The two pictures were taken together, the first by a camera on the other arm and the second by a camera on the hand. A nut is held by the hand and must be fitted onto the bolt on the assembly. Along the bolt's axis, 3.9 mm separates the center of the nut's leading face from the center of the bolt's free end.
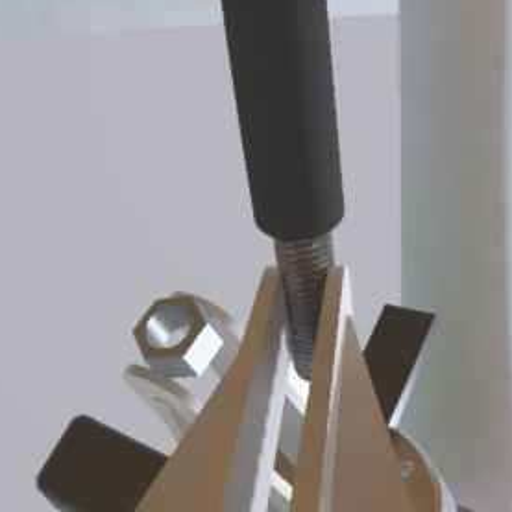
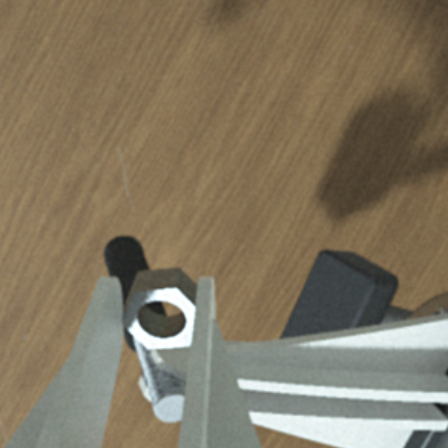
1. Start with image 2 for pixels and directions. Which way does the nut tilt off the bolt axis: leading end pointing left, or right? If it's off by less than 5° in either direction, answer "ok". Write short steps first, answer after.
Leading end at (165, 296)
10 mm back along its center line: (159, 331)
If it were straight, that would be at (176, 325)
The difference has a component of 18.1 px left
At about 5.89 px/mm, that's 18.1 / 5.89 = 3.1 mm
Its rear end leans asin(3.1 / 10) = 18° that way, so its leading end points right
Final answer: Right
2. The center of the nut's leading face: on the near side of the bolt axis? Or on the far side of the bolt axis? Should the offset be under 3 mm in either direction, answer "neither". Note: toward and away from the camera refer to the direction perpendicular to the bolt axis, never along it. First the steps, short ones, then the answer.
Image 2: leading end at (165, 296), bolt at (173, 409)
Image 1: leading end at (168, 326), bolt at (319, 366)
Let g be the gap along the axis, d the offset away from image 2's camera, and s the offset to the right in image 2
s ≈ 5.9 mm
In image 2 it looks -19.9 mm out along the axis: 0.65 g + 0.76 d - 0.02 s = -19.9
In image 1 it looks -24.9 mm across the axis (right is positive): 0.71 d - 0.71 s = -24.9
Solving: g = 3.7 mm, d = -29.2 mm
Final answer: Near side
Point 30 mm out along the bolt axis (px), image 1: (335, 475)
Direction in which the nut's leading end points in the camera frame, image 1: [-0.28, -0.73, -0.62]
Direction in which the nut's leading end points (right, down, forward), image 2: [0.05, -0.37, 0.93]
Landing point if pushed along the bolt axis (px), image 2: (161, 286)
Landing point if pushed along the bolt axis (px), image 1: (163, 310)
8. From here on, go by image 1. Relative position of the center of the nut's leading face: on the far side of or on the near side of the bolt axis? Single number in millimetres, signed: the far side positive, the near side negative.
19.7
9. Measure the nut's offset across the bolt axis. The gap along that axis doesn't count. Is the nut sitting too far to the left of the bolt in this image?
Yes
